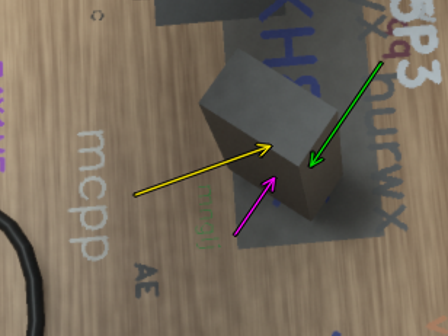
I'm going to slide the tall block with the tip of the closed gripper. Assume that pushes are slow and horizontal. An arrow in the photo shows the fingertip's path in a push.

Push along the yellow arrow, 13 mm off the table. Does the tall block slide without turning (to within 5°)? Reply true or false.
false

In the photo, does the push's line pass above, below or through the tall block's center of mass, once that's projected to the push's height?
Above it

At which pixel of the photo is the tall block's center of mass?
[277, 142]

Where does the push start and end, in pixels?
From [135, 194] to [269, 146]
